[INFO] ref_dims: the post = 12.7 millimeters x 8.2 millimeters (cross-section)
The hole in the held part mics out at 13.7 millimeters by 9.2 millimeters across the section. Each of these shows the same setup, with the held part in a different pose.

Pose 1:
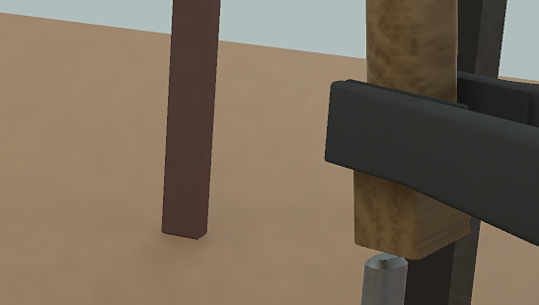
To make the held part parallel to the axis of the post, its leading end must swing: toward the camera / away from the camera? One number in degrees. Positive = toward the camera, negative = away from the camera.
4

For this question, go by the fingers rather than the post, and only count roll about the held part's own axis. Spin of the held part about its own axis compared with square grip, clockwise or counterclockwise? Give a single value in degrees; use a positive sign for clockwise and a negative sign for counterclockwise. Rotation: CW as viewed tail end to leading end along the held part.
0

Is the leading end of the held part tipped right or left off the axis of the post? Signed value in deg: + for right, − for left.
6

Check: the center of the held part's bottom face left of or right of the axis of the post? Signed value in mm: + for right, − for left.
5.9

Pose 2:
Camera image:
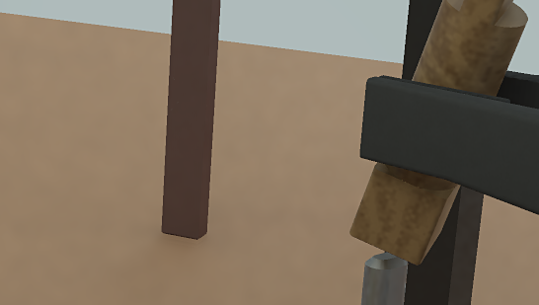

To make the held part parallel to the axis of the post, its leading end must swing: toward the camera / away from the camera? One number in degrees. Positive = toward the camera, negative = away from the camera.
11

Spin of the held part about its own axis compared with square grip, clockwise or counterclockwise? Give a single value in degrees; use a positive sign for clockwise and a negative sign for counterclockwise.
-17

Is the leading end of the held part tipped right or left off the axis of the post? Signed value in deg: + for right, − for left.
-14

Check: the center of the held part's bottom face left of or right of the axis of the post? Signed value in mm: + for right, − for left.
1.6

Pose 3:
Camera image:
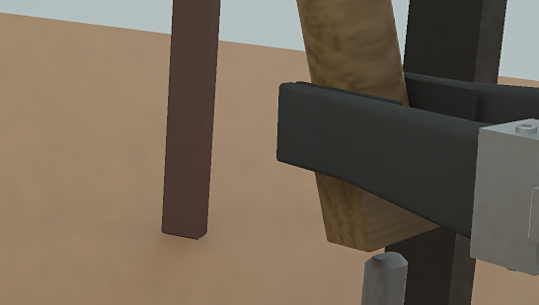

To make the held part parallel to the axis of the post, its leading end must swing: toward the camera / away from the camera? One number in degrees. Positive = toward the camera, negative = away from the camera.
0

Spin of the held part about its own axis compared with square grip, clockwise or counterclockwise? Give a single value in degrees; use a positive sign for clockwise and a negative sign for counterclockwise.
12

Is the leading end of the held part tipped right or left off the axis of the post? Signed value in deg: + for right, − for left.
15

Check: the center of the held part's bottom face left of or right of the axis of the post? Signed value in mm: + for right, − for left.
-1.3

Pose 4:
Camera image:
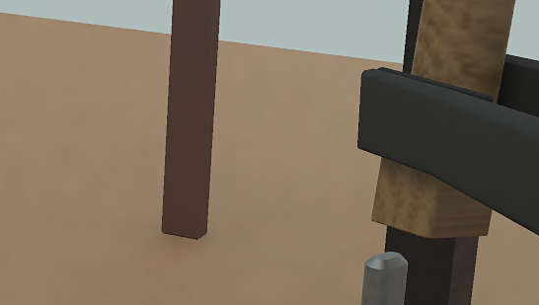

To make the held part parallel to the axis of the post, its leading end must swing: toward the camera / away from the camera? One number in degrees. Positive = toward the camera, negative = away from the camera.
-7

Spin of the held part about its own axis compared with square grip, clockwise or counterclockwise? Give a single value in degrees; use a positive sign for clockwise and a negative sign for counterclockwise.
0

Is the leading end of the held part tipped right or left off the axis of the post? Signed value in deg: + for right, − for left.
-4

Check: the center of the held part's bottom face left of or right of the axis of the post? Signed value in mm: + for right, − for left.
9.9

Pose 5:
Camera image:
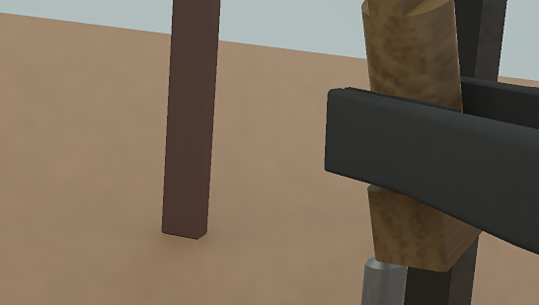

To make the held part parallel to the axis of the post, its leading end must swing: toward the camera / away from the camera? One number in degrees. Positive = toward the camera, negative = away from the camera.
12

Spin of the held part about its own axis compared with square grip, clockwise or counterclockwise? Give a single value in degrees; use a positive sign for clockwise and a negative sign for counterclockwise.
-16

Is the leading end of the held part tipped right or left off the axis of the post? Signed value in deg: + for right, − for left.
10

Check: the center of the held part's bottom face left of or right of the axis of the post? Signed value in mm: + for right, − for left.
10.6

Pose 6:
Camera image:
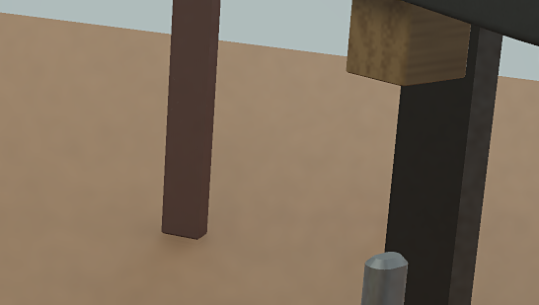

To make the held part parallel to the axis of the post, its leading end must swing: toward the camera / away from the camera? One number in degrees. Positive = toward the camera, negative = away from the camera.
0

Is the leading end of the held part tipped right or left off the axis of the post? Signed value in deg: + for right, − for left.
0

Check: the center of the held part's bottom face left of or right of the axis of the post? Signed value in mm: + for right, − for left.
0.0

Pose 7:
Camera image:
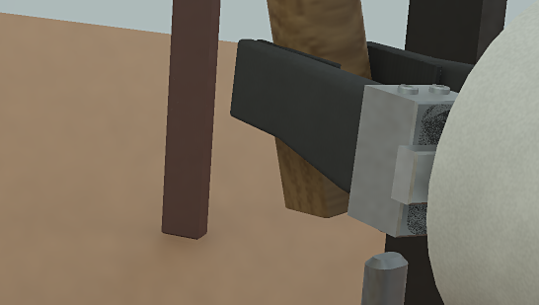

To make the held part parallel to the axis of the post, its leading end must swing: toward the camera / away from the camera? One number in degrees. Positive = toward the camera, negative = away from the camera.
-1

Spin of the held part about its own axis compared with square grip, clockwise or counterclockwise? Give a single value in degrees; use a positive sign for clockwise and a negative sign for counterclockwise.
1

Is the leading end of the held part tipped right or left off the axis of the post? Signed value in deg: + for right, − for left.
13

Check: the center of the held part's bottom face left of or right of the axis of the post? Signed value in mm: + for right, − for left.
-12.7

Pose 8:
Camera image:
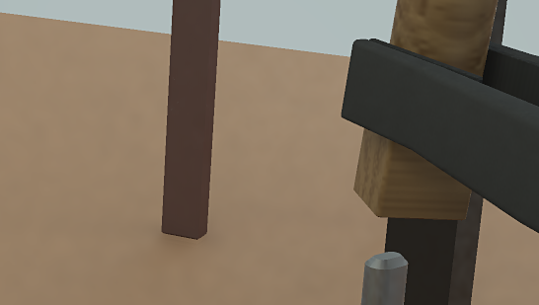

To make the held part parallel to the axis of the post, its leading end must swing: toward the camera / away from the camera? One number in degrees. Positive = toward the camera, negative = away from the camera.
3

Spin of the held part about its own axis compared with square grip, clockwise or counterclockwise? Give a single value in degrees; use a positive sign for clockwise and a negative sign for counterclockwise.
28

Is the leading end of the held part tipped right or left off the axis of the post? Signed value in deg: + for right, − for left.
-4

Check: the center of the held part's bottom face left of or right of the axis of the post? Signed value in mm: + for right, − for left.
4.1
